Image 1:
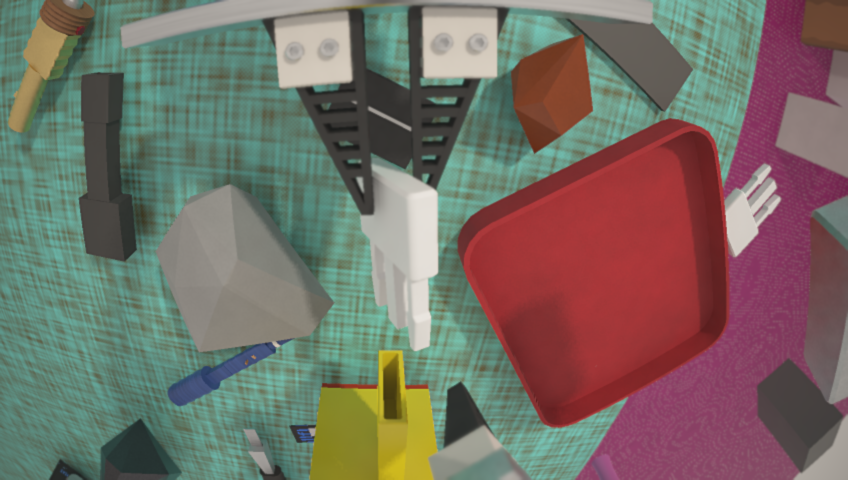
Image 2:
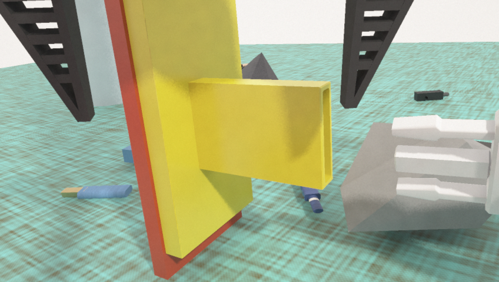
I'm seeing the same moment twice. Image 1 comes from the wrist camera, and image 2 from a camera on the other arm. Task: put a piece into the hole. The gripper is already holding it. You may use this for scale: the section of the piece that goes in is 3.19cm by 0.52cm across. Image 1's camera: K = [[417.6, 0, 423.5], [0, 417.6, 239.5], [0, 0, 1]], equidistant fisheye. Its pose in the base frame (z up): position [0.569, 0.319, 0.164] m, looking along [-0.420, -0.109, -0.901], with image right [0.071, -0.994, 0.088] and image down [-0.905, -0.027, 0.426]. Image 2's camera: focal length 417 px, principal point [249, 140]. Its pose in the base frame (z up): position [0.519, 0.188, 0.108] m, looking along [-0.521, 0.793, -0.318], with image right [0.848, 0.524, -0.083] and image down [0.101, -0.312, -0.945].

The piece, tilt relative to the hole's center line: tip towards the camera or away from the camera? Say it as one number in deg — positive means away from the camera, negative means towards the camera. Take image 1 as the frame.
+1

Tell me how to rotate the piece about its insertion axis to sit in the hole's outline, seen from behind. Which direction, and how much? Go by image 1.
Clockwise, 24 degrees
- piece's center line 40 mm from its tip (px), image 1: [393, 203]
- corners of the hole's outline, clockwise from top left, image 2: [322, 91], [329, 87], [331, 177], [325, 183]
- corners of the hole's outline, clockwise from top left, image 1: [382, 352], [398, 352], [402, 419], [383, 419]
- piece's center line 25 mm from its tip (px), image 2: [489, 164]
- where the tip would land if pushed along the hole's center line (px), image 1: [397, 375]
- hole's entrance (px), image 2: [327, 136]

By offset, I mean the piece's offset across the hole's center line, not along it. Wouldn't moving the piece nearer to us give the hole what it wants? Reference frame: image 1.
Yes

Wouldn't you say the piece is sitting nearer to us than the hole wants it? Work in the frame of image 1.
No
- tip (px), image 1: [400, 322]
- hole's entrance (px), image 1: [391, 383]
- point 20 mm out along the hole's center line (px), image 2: [387, 142]

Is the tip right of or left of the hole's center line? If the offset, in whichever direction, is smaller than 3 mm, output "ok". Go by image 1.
ok
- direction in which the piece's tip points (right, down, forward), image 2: [-0.89, -0.05, 0.45]
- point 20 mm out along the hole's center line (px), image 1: [393, 337]
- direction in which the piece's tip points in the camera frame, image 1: [0.02, 0.89, 0.45]

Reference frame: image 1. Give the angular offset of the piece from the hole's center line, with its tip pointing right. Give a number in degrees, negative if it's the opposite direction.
+5

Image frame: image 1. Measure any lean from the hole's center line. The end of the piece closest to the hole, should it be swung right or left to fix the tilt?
It should be swung left.
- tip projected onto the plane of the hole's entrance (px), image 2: [324, 149]
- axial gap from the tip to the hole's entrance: 0.023 m
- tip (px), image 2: [395, 158]

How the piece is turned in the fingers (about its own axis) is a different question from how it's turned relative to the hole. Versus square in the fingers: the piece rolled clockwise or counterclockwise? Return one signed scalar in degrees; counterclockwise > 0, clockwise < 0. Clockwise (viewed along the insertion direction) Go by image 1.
+24

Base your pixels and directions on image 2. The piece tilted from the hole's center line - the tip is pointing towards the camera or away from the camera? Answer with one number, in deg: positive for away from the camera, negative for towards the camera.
-5

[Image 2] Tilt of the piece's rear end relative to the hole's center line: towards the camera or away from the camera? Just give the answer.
away

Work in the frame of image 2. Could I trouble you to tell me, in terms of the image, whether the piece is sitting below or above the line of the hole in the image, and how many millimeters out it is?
Below, 5 mm
